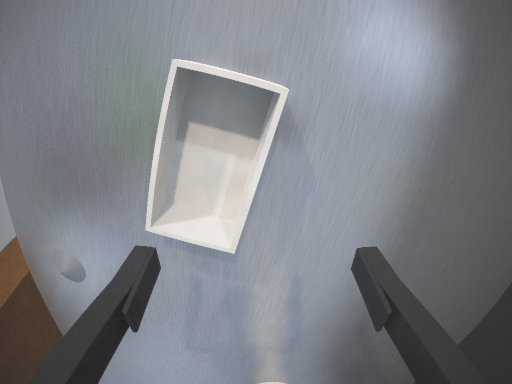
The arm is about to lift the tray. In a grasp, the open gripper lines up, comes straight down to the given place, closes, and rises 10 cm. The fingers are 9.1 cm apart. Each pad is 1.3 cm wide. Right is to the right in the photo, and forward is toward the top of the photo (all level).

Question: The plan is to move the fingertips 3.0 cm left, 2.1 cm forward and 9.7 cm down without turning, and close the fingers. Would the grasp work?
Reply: Yes.
